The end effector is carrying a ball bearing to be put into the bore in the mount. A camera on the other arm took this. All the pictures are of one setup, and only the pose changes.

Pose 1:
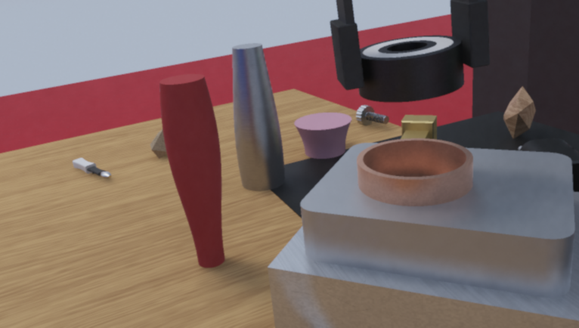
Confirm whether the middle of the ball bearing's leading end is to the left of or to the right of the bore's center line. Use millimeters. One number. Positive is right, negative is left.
-0.6
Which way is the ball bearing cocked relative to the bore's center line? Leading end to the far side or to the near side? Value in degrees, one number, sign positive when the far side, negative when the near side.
+1
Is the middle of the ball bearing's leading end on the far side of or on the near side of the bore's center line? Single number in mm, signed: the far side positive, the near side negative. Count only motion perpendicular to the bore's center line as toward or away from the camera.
+2.8
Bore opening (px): (413, 157)
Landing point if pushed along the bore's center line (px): (412, 154)

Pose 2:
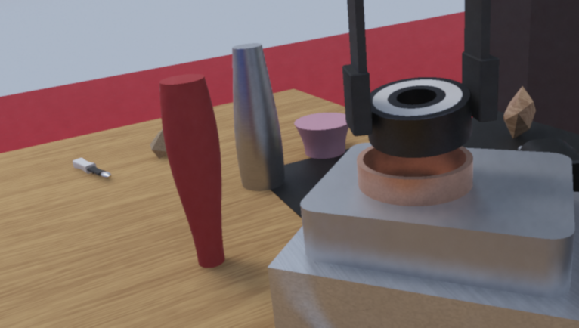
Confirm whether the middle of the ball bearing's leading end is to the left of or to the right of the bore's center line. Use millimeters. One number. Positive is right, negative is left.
+2.4
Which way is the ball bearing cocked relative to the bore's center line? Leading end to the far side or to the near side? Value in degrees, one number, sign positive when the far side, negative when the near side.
+9
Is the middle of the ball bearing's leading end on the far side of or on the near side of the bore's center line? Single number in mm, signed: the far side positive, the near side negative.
+1.6
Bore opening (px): (413, 157)
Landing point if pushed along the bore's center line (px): (419, 155)

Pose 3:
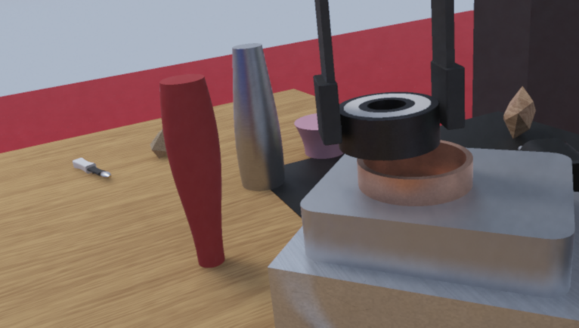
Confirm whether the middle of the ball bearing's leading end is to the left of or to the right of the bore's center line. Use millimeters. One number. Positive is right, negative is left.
-10.2
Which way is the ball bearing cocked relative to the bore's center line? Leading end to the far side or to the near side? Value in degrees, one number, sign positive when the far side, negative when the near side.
0
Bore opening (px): (413, 157)
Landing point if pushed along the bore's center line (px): (389, 158)

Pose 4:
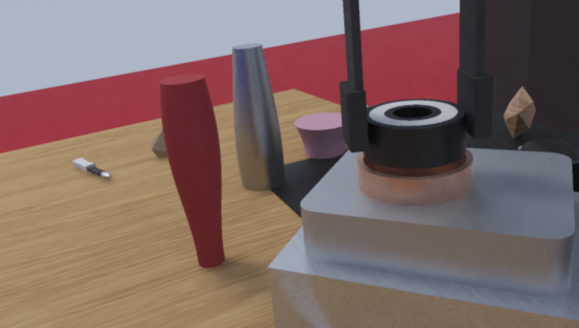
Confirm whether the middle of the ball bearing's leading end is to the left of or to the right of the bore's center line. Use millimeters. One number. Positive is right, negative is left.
0.0
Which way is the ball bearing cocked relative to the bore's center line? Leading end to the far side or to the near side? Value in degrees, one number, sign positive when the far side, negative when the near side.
0
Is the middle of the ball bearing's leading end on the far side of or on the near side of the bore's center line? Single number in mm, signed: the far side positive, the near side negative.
0.0
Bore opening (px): (413, 157)
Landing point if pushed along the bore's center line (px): (413, 157)

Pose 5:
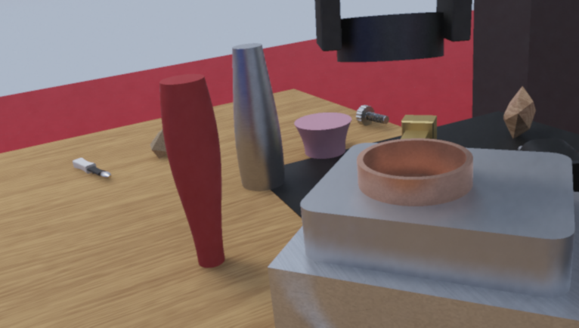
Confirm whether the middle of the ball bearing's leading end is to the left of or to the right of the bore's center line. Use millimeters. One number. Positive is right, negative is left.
-8.6
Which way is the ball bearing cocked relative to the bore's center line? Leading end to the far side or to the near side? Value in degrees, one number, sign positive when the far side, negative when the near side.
-9
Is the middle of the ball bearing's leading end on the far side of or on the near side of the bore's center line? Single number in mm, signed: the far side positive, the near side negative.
+0.7
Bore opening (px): (413, 157)
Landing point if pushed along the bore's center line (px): (393, 156)

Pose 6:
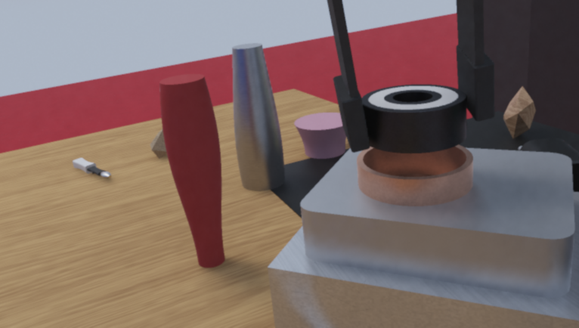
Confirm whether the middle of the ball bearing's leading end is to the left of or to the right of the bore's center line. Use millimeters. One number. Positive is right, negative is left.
+0.1
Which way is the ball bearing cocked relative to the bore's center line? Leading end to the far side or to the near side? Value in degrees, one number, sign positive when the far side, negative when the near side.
0
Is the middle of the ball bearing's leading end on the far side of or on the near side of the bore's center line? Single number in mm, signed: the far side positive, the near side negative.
-0.1
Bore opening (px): (413, 157)
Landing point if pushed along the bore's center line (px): (413, 157)

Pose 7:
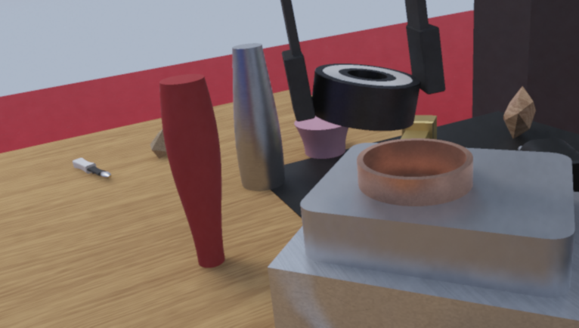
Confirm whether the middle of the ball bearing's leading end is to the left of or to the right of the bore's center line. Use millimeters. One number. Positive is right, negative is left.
-20.8
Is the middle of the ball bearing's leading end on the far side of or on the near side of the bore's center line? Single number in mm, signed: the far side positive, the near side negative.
-5.6
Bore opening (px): (413, 157)
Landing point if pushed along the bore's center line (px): (364, 163)

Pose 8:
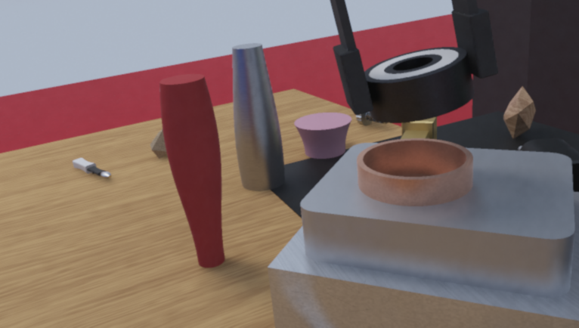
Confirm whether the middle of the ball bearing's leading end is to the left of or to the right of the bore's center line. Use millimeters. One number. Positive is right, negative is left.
+3.4
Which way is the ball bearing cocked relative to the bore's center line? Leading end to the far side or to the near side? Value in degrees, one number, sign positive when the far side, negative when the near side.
+3
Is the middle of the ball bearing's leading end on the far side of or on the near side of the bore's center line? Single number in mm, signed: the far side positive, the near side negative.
+0.9
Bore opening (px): (413, 157)
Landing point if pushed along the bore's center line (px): (421, 156)
